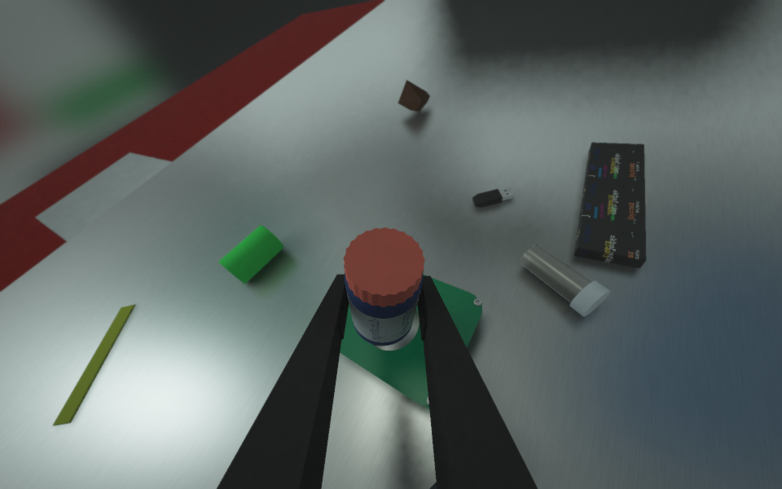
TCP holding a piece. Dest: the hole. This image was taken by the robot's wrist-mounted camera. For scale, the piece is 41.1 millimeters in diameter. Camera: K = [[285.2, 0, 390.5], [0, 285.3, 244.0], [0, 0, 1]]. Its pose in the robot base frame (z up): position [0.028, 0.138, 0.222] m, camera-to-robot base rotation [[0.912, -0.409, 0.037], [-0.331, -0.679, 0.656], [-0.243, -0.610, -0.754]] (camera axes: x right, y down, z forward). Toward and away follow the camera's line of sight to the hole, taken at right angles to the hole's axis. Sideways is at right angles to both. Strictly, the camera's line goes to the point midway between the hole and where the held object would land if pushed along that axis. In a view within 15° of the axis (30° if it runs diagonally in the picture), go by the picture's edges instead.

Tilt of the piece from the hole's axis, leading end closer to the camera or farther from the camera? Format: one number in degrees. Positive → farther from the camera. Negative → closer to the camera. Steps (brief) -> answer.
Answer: Leading end at [383, 316]
50 mm back along its center line: [383, 279]
If it were straight, that would be at [358, 277]
The difference has a component of 12.7 px closer to the camera
At about 1.49 px/mm, that's 12.7 / 1.49 = 8.5 mm
Its upper end leans asin(8.5 / 50) = 10° that way, so its leading end points farther from the camera
=> +10
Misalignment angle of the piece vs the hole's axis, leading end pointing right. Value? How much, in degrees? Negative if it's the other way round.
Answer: -12
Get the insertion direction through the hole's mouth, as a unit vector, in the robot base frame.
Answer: [0.00, 0.00, -1.00]
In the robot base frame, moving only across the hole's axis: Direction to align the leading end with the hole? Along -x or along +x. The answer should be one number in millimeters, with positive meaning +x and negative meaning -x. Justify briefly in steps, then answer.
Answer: Move right ≈ 2.8 mm, along [0.99, 0.17, 0.00]
Move farther from the camera ≈ 5.3 mm, along [-0.17, 0.99, 0.00]
x: 2.8 × 0.99 + 5.3 × -0.17 = 1.9 mm
=> +1.9
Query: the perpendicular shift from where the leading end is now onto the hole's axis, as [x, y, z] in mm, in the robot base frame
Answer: [1.9, 5.7, 0.0]
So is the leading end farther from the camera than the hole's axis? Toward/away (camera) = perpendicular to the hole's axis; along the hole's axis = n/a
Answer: no
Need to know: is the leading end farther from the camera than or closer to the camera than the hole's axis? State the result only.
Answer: closer
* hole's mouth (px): [391, 322]
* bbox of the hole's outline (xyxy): [365, 297, 418, 350]
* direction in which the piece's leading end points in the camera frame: [-0.03, 0.59, 0.80]
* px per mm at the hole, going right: 1.3
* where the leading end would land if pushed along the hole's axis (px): [391, 330]
